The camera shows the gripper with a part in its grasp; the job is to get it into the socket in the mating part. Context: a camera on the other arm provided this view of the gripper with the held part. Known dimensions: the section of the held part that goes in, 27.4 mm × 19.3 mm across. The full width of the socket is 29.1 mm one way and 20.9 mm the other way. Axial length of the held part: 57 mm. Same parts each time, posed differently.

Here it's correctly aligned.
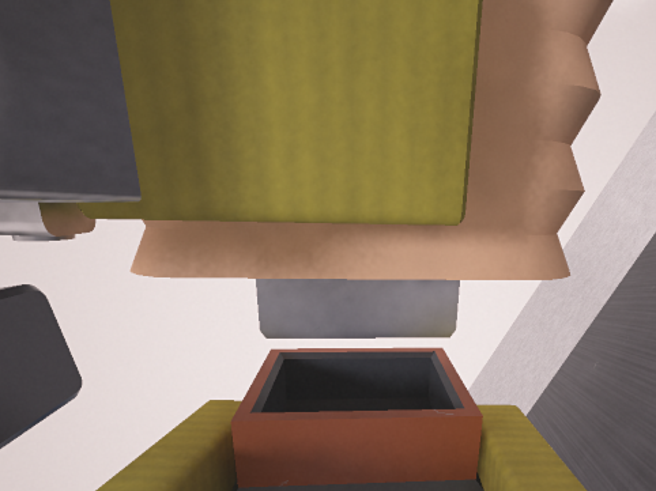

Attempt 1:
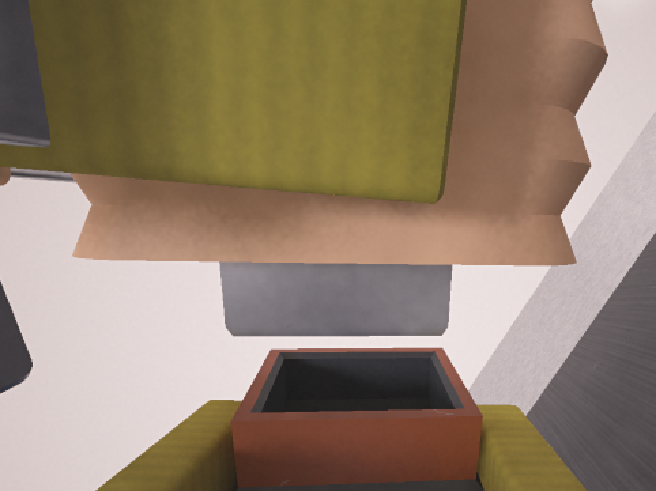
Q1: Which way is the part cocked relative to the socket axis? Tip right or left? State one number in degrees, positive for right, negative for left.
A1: 0
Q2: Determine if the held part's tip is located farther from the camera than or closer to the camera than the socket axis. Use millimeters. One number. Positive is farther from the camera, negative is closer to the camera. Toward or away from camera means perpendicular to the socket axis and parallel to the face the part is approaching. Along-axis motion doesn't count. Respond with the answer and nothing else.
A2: -6
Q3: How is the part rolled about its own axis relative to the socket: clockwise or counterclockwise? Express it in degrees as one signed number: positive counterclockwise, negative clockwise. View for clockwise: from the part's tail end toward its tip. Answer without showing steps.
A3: 0
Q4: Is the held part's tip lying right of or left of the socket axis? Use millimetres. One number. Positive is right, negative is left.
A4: -3
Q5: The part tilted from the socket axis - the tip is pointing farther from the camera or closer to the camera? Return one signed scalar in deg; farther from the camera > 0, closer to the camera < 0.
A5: -3
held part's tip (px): (341, 318)

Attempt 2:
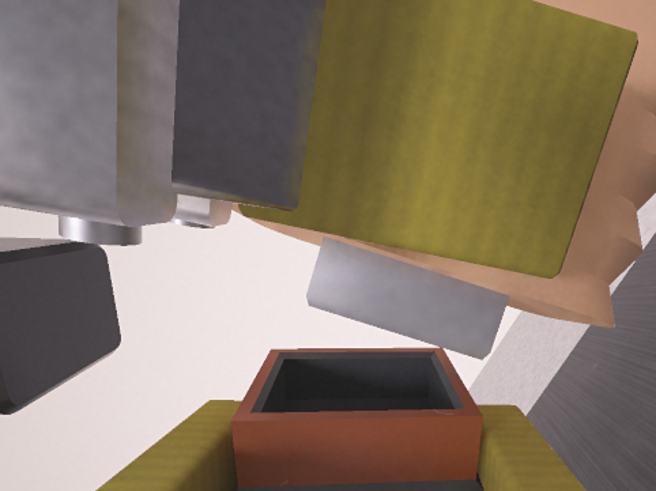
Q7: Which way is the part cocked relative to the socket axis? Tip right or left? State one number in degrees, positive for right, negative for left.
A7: -17
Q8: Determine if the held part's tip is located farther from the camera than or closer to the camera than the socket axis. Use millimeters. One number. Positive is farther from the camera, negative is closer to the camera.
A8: 0
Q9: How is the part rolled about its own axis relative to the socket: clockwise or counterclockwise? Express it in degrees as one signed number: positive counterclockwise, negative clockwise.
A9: -6
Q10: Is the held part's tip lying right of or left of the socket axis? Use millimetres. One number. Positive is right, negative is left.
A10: 6
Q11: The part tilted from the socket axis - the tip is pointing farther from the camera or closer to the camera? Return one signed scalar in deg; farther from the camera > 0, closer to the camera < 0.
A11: -13
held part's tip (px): (394, 327)

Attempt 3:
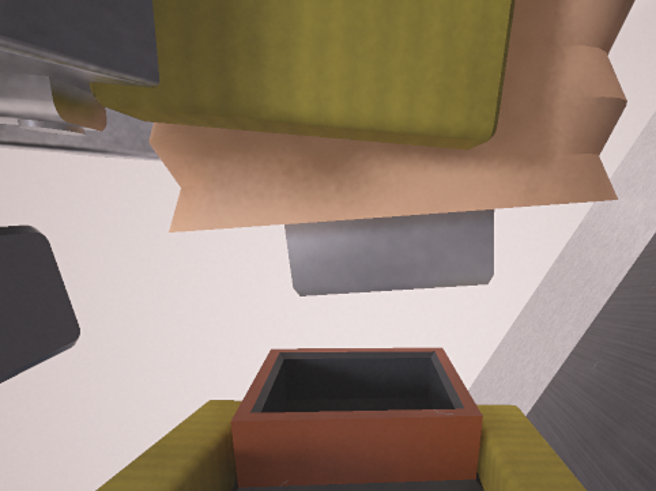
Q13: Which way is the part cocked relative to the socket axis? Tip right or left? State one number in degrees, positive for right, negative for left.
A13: 5
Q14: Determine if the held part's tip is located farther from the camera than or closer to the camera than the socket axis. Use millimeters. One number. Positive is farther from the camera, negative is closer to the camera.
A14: 0
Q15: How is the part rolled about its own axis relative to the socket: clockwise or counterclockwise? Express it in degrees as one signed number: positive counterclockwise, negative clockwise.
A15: -6
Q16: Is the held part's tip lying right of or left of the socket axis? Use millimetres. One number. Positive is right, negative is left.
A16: 6
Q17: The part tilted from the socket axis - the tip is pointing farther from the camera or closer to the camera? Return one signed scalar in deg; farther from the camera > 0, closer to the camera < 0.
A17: -2
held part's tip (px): (393, 279)

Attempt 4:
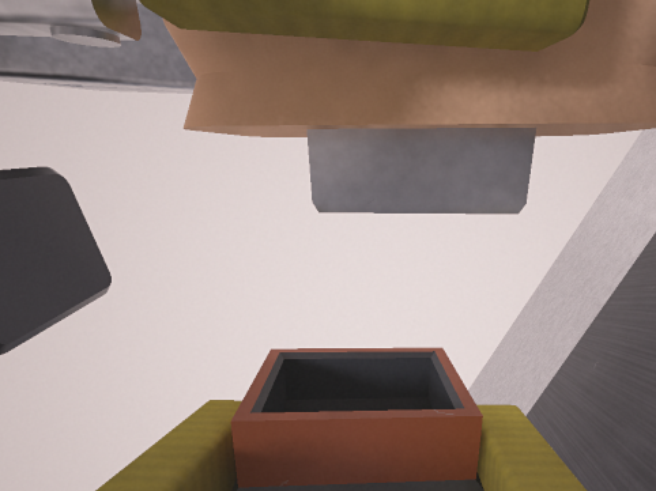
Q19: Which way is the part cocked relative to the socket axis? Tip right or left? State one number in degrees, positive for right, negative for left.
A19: 1
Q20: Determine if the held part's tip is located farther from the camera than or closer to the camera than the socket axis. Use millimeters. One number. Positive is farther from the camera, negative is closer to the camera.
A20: 1
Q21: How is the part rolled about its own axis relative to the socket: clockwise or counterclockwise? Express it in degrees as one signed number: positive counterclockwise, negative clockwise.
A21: -8
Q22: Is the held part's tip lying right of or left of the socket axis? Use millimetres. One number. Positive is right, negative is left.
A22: 9
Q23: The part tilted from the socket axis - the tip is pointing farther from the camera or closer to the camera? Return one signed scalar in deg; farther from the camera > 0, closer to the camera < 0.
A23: 6
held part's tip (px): (416, 205)
